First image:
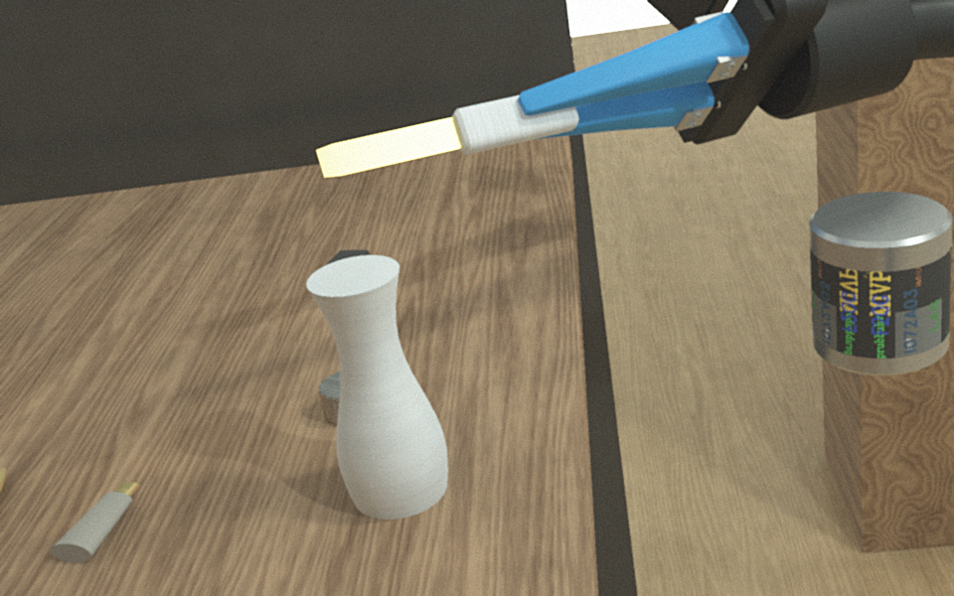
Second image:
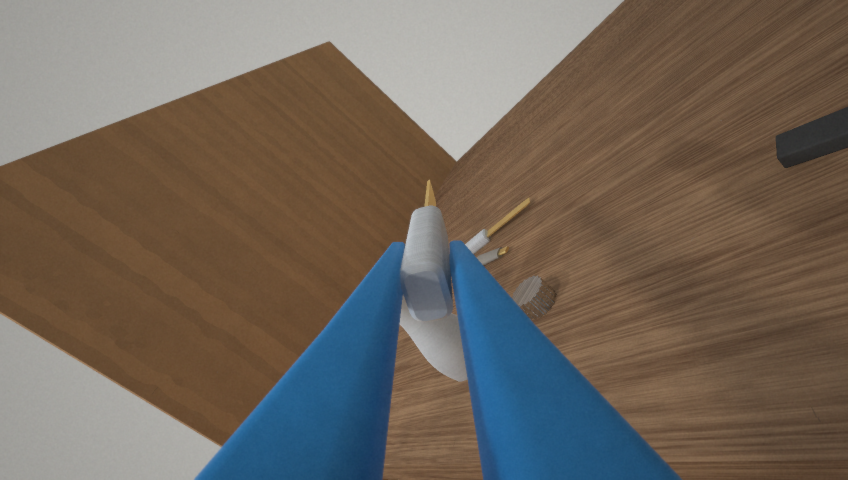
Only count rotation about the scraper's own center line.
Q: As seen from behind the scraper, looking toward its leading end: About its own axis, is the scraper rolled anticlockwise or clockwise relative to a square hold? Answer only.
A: Anticlockwise

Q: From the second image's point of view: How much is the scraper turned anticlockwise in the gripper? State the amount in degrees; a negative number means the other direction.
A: 14
